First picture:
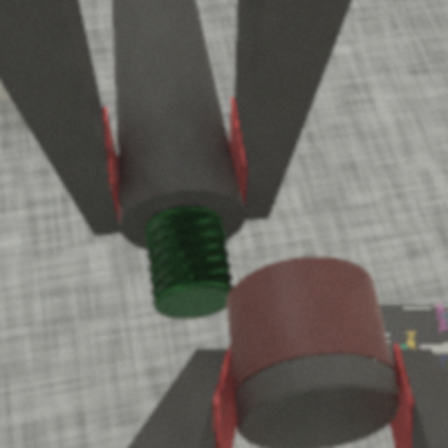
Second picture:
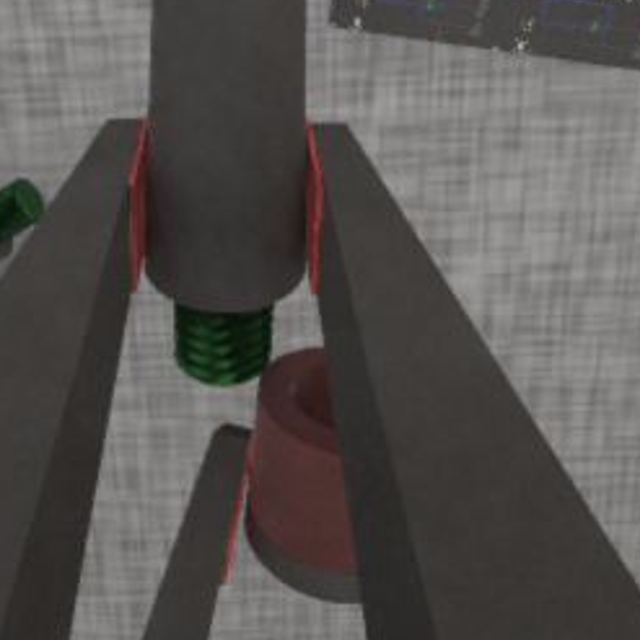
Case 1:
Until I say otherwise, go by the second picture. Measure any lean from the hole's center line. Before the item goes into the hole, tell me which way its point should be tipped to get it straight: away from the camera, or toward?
Toward
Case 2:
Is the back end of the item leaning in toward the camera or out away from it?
toward
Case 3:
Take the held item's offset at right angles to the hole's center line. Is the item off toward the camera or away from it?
away
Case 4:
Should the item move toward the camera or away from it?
toward
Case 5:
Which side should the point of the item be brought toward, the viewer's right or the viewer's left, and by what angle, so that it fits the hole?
The viewer's left, 3°
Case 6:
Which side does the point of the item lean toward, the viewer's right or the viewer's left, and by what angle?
The viewer's right, 3°
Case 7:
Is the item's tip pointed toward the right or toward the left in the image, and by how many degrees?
Toward the right, 3°
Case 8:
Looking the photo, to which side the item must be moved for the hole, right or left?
Right
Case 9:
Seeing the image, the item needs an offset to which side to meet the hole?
The right
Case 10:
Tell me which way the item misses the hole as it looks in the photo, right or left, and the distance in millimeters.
Left, 20 millimeters
